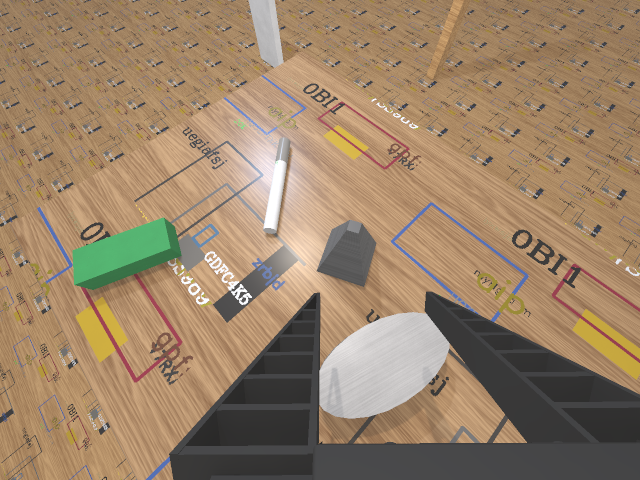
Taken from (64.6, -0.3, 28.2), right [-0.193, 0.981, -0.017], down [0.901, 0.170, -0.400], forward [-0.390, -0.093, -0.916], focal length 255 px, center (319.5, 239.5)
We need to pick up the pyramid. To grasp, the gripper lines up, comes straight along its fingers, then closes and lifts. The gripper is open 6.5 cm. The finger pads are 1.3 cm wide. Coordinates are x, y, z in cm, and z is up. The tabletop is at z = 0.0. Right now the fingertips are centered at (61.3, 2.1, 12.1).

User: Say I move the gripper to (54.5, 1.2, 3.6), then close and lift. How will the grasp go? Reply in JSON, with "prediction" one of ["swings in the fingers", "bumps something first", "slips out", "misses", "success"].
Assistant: {"prediction": "success"}

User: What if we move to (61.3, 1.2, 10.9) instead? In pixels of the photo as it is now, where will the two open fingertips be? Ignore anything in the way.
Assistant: (307, 303) and (405, 301)

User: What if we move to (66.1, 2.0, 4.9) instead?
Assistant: (309, 377) and (389, 376)
